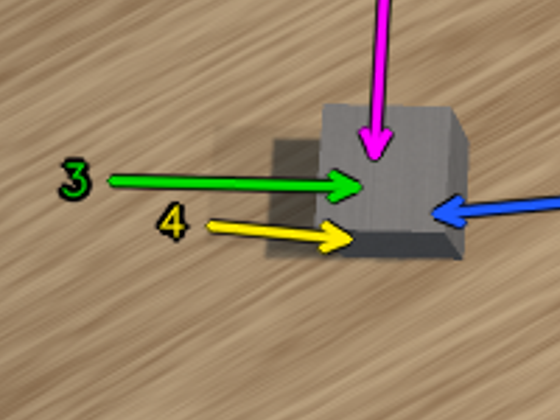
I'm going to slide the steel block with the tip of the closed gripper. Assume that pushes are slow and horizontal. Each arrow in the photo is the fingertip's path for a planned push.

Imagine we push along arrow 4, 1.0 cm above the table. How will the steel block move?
It slides, and turns counterclockwise by about 45° (seen from above).

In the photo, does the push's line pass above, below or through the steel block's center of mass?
Below it

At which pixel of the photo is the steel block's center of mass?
(395, 184)

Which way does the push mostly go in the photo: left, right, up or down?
right

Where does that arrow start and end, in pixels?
From (211, 226) to (346, 239)
